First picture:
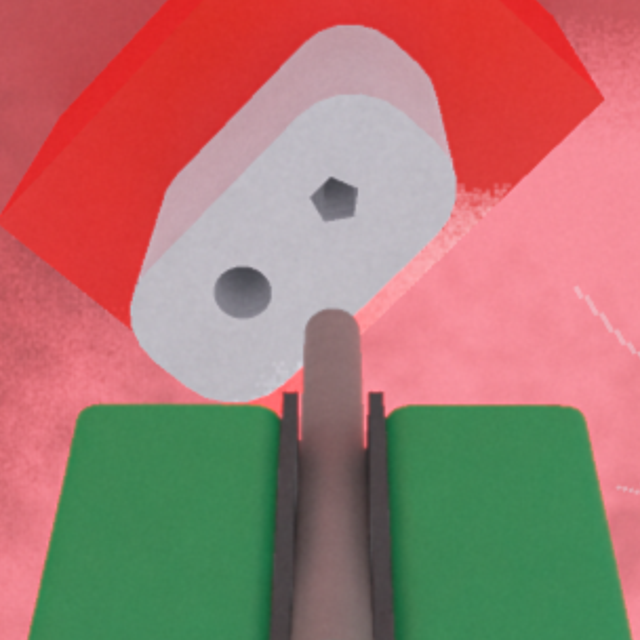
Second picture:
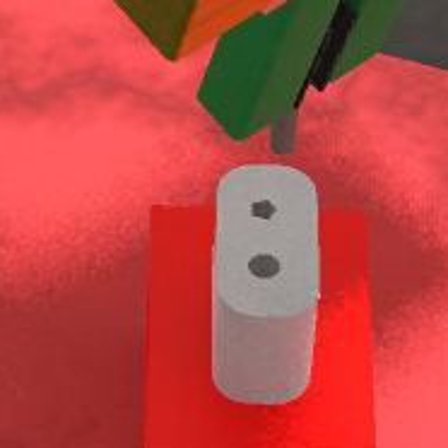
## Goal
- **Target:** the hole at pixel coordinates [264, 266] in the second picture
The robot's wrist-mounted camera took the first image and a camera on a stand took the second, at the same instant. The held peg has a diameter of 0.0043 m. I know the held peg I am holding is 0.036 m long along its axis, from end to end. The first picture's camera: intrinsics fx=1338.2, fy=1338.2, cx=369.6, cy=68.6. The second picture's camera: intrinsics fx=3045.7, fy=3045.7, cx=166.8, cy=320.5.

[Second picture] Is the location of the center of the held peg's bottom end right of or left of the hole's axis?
Right

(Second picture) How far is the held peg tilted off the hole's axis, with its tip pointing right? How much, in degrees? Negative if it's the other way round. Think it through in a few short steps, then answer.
Tip at (282, 145)
10 mm back along its center line: (285, 103)
If it were straight, that would be at (285, 103)
The difference has a component of 0.0 px left
At about 6.31 px/mm, that's 0.0 / 6.31 = 0.0 mm
Its rear end leans asin(0.0 / 10) = 0° that way
Answer: 0

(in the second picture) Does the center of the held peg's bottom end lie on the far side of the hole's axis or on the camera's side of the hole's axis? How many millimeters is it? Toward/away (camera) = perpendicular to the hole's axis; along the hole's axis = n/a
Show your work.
The second picture: tip at (282, 145), hole at (264, 266)
The first picture: tip at (332, 333), hole at (242, 292)
Let g be the gap along the axis, d the offset away from the second picture's camera, and s the offset to the right in the second picture
s ≈ 1.2 mm
In the second picture it looks 19.6 mm out along the axis: 0.64 g + 0.77 d = 19.6
In the first picture it looks 2.2 mm out along the axis: 0.45 g - 0.7 d + 0.56 s = 2.2
Solving: g = 18.7 mm, d = 9.9 mm
Answer: 9.9 mm to the far side
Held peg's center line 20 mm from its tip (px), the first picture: (332, 489)
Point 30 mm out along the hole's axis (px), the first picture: (214, 488)
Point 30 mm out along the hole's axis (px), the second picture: (274, 143)
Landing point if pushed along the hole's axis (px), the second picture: (275, 221)
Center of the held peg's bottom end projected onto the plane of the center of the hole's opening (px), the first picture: (332, 233)

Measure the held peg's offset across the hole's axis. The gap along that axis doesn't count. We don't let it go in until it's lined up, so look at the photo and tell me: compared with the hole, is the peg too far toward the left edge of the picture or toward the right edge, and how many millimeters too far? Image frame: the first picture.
Toward the right edge, 7.6 mm

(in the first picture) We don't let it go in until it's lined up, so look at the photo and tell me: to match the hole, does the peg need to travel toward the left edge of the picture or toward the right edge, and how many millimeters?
Toward the left edge, 7.6 mm
